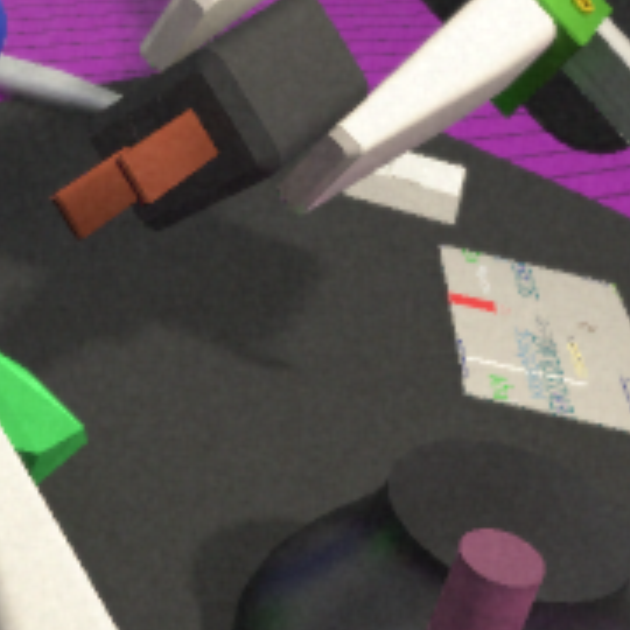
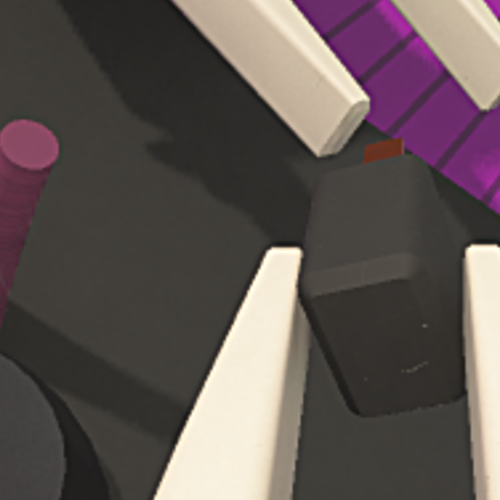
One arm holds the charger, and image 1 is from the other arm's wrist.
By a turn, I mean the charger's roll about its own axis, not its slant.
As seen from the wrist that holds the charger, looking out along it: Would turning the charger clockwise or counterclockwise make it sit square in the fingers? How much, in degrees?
Clockwise, 16°
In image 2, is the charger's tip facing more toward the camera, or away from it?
Away
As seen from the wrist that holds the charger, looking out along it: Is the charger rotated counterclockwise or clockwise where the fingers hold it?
Counterclockwise
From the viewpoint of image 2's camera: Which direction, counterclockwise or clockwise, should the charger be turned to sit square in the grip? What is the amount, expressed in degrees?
Clockwise, 16°
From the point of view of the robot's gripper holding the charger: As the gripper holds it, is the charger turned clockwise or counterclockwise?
Counterclockwise
